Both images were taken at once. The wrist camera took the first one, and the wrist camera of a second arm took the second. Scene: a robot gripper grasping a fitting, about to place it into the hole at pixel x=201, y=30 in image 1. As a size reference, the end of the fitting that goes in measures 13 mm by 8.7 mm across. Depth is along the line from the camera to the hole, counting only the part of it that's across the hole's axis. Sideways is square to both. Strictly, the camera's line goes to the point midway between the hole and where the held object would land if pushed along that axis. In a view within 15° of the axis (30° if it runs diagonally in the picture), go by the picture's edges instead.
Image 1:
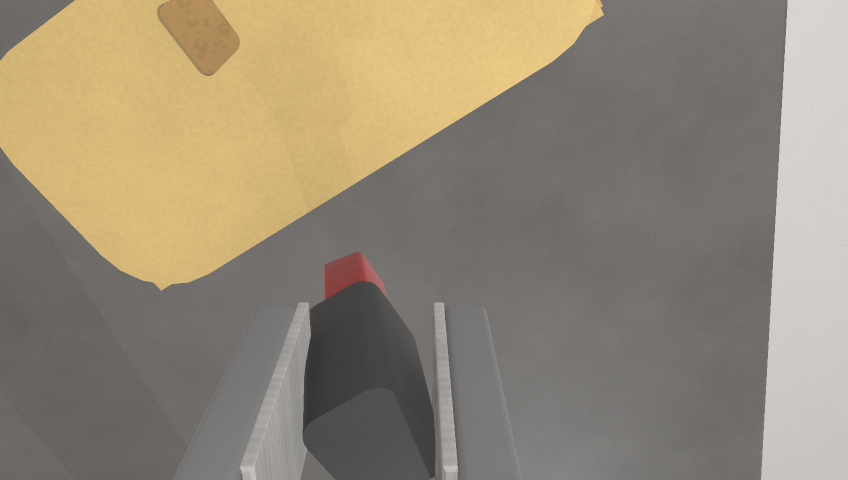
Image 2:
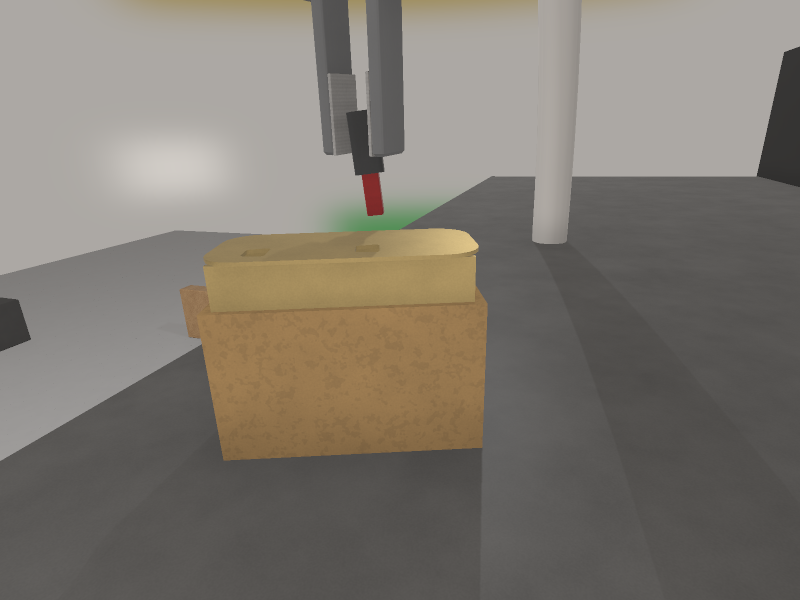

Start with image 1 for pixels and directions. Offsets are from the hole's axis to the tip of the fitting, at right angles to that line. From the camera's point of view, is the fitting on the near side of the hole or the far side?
The far side.
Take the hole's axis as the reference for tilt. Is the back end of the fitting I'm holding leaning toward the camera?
Yes.
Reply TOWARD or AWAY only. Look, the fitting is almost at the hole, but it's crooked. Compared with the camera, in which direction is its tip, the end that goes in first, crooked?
AWAY
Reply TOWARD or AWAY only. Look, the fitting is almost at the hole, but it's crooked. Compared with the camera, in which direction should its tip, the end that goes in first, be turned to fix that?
TOWARD
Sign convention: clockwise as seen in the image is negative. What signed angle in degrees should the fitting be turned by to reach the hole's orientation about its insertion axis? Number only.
2.5
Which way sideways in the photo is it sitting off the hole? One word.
right
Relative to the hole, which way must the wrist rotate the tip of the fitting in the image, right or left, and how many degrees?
Right, 5.2 degrees
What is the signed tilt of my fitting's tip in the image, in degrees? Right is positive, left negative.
-5.2°
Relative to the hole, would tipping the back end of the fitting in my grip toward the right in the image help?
No
